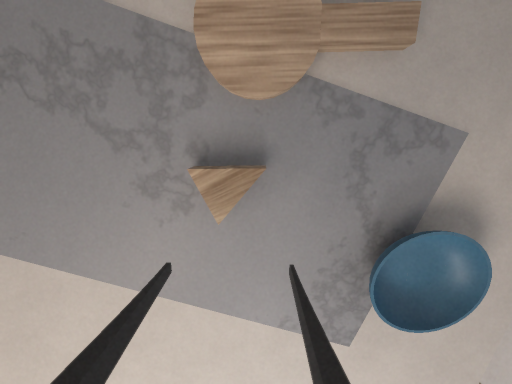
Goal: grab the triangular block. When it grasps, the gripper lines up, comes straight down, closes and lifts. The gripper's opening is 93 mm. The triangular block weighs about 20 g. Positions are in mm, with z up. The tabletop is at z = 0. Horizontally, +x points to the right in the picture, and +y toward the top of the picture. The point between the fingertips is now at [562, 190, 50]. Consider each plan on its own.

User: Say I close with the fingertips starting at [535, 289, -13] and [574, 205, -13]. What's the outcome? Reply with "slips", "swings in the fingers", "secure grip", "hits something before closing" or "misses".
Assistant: hits something before closing

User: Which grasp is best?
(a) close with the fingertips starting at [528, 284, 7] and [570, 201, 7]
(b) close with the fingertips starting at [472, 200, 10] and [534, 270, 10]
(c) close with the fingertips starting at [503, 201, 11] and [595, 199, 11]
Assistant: (a)
